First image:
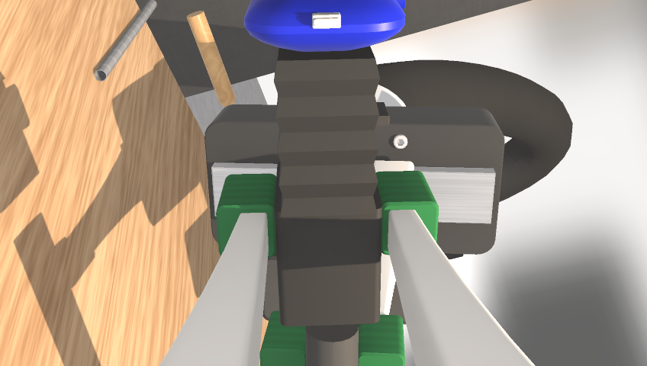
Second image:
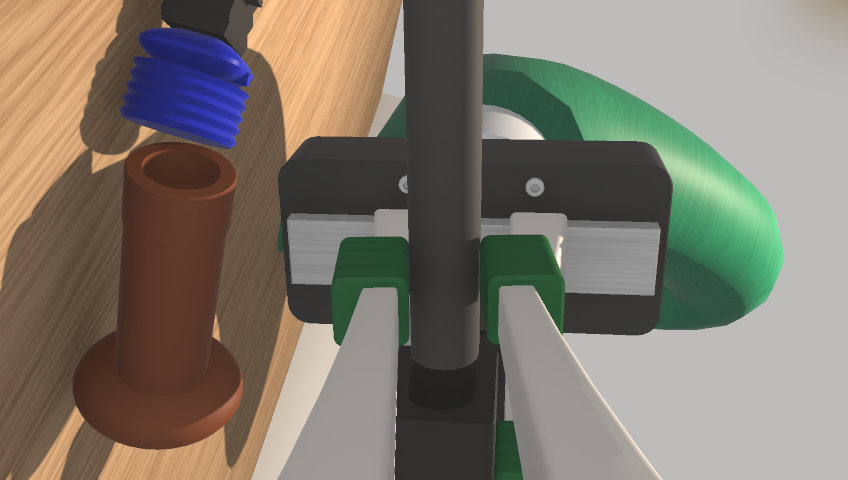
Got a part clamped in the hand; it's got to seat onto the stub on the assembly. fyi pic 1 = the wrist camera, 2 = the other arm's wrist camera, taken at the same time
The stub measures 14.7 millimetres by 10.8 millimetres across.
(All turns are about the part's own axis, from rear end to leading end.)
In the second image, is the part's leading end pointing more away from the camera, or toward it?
toward
